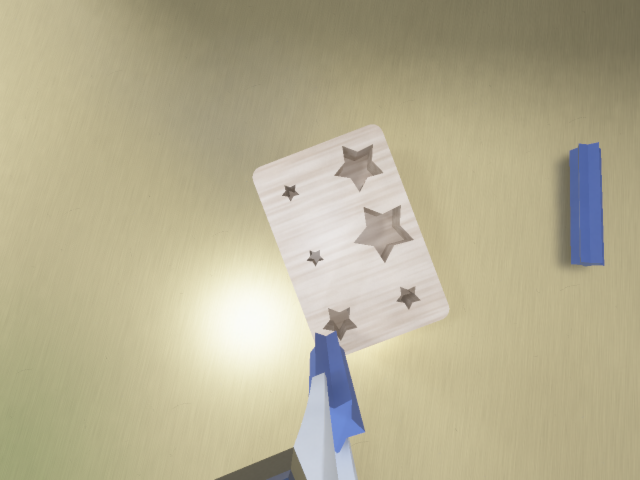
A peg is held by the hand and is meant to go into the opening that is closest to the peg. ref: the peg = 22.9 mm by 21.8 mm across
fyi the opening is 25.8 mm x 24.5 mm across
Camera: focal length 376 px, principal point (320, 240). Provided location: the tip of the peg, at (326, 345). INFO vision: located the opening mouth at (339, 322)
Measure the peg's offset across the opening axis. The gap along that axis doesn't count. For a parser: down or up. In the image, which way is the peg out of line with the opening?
down
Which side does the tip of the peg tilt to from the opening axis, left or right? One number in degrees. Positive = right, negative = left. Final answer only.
-2
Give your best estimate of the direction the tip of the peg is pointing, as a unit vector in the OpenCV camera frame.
[-0.02, -0.02, 1.00]
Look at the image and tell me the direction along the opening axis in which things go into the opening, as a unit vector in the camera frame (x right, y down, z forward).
[0.02, -0.01, 1.00]
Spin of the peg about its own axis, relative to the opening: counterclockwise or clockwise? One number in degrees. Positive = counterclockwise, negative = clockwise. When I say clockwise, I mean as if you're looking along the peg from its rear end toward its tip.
2
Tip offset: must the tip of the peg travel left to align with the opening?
No
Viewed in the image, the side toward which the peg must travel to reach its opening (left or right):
Right
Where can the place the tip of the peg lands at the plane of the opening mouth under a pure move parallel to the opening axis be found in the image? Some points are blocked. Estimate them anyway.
(326, 337)
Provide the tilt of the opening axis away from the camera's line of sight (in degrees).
13°
